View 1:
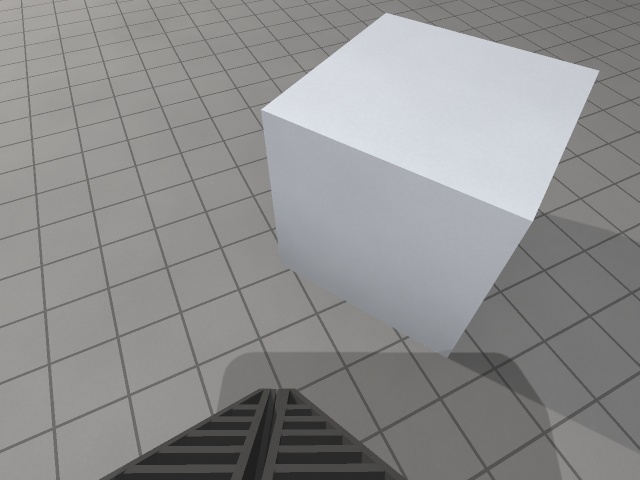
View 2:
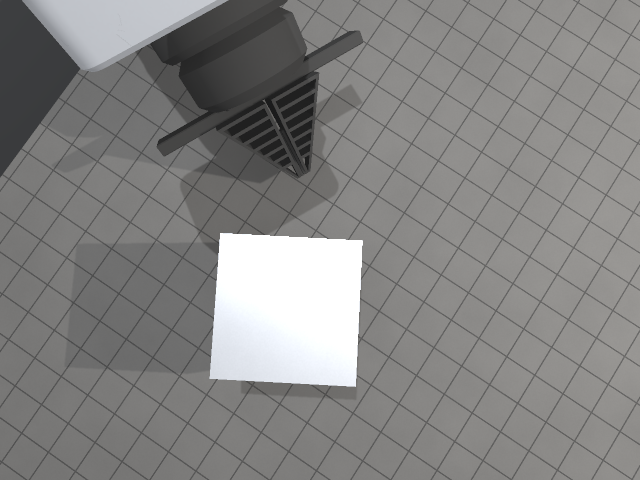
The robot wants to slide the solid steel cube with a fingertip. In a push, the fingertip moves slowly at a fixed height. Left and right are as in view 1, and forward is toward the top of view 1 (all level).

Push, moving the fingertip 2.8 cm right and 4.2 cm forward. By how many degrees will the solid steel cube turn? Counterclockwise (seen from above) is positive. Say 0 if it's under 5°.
0

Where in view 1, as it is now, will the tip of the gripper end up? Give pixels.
(376, 259)

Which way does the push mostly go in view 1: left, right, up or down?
up
